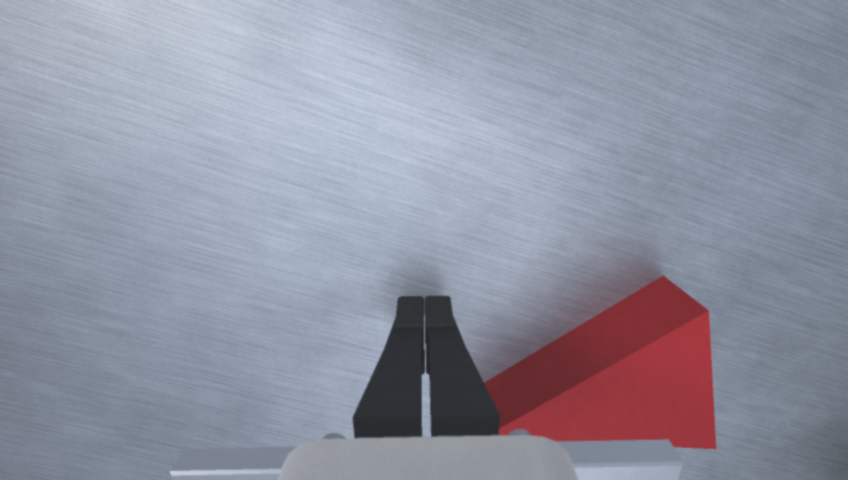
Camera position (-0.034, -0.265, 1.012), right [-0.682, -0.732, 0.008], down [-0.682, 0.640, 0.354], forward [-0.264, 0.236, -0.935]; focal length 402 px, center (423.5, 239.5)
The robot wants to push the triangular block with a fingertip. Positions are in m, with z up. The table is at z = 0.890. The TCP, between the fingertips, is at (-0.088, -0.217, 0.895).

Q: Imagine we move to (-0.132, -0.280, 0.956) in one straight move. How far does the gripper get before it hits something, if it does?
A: All the way

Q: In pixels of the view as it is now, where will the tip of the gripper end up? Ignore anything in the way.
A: (839, 447)

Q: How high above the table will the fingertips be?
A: 0.066 m

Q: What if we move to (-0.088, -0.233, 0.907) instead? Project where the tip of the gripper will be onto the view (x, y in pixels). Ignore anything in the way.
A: (465, 308)

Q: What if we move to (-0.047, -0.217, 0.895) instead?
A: (335, 236)

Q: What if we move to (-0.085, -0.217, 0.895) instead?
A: (418, 313)
